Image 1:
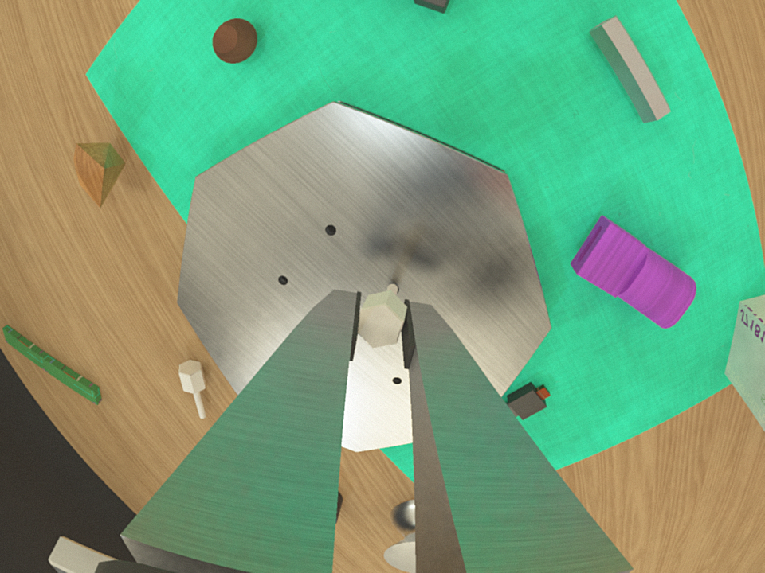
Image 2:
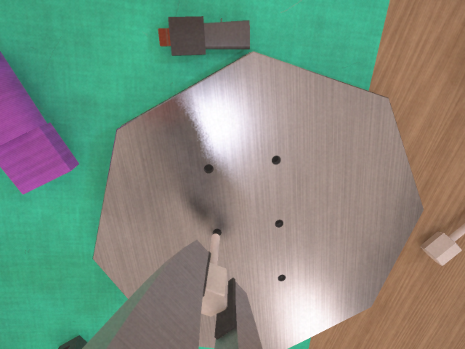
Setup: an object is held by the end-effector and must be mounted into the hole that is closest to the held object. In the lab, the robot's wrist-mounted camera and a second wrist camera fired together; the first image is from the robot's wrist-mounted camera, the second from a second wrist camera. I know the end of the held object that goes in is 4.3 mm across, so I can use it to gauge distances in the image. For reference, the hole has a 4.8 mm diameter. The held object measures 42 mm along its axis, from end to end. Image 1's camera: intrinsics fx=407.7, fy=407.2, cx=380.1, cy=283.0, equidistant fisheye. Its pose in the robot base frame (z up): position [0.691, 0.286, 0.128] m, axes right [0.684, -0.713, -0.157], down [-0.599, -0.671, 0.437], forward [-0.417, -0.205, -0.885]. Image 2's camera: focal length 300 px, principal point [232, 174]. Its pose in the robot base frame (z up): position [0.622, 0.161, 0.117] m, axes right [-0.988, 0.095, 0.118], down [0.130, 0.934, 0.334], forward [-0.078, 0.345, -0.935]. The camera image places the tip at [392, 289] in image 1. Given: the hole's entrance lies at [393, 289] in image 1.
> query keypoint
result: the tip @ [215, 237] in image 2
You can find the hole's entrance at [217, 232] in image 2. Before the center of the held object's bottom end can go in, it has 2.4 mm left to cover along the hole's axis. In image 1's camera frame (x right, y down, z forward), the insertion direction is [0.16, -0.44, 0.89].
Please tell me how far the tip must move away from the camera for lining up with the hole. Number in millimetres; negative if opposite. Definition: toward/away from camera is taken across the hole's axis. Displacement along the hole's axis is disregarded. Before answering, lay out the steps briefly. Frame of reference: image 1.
Image 1: tip at [392, 289], hole at [393, 289]
Image 2: tip at [215, 237], hole at [217, 232]
Let g be the gap along the axis, d the offset away from image 1's camera, and s the offset to the right in image 1
s ≈ -0.4 mm
In image 1 it looks -0.1 mm out along the axis: 0.47 g + 0.88 d = -0.1
In image 2 it looks 2.2 mm out along the axis: 0.51 g - 0.43 d - 0.74 s = 2.2
Solving: g = 2.5 mm, d = -1.5 mm
So: 1.5

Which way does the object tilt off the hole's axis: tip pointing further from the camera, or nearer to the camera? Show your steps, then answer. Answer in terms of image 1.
Tip at [392, 289]
30 mm back along its center line: [383, 313]
If it were straight, that would be at [381, 327]
The difference has a component of 13.0 px nearer to the camera
At about 2.41 px/mm, that's 13.0 / 2.41 = 5.4 mm
Its rear end leans asin(5.4 / 30) = 10° that way, so its tip points further from the camera
So: Further
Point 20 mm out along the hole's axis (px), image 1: [386, 313]
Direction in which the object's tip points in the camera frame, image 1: [0.13, -0.27, 0.95]
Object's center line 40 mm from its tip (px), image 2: [209, 299]
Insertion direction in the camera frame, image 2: [-0.12, -0.33, 0.94]
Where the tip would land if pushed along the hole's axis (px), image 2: [215, 234]
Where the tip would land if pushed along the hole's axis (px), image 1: [393, 286]

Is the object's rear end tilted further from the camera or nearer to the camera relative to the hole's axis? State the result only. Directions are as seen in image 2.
Further

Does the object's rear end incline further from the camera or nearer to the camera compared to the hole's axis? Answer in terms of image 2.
Further
